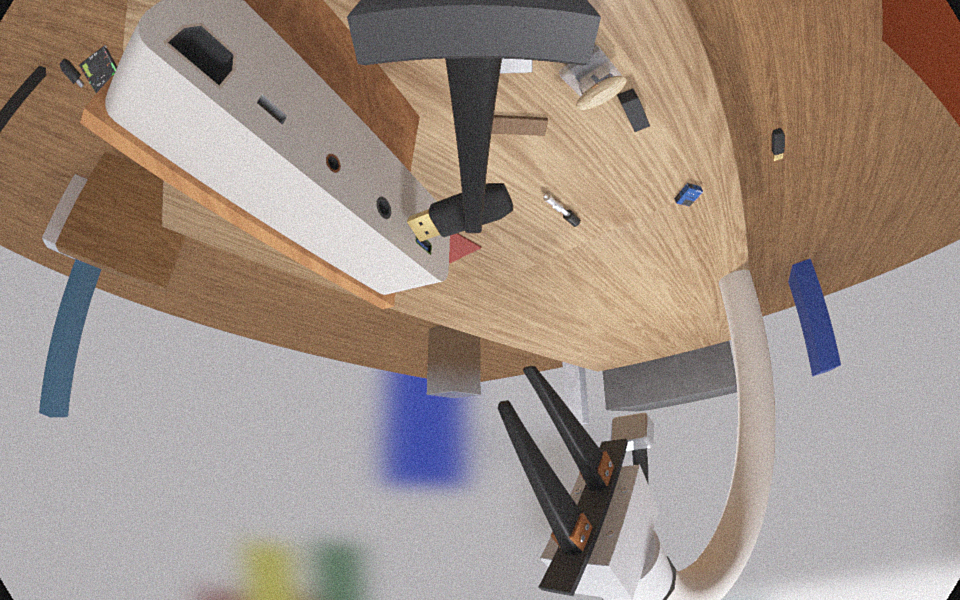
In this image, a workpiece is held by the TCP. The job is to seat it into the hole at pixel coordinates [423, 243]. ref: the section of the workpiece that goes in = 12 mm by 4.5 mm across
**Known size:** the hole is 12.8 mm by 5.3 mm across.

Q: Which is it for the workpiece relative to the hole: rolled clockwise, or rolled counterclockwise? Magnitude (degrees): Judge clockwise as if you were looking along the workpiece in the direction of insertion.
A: Clockwise, 21°
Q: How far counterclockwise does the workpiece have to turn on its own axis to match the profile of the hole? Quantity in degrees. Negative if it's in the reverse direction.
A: 21
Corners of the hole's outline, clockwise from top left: (417, 231), (431, 244), (430, 253), (416, 241)
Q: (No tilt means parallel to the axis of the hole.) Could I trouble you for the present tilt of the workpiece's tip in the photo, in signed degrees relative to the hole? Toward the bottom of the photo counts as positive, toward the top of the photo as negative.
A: +2°
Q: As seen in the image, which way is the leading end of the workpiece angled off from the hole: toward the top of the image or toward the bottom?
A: bottom
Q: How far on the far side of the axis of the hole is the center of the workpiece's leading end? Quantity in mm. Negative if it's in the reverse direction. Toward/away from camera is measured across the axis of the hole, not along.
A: -10.6
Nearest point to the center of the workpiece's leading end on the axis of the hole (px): (429, 241)
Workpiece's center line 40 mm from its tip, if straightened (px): (497, 204)
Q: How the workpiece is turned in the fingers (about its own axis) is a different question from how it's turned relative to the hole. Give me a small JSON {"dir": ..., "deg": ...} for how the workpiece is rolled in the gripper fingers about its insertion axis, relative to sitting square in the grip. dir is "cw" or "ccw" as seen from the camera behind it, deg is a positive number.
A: {"dir": "cw", "deg": 21}
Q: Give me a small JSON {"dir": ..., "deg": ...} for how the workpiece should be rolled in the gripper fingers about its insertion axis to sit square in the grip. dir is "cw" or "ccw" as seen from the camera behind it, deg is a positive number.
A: {"dir": "ccw", "deg": 21}
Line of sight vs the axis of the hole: 61°
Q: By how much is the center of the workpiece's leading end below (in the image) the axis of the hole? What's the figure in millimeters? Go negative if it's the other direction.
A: -7.5
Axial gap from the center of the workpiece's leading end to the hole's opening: 3.3 mm
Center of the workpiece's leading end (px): (414, 229)
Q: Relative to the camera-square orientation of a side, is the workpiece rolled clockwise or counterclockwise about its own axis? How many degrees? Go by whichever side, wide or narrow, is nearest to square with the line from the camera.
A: Counterclockwise, 27°
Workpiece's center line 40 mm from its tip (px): (496, 200)
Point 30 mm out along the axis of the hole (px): (480, 227)
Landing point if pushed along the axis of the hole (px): (408, 231)
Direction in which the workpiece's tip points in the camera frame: [-0.91, 0.22, 0.36]
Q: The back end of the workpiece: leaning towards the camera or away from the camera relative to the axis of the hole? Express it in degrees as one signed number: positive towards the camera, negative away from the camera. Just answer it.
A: -1
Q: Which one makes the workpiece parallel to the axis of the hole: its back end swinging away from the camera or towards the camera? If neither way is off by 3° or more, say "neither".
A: neither
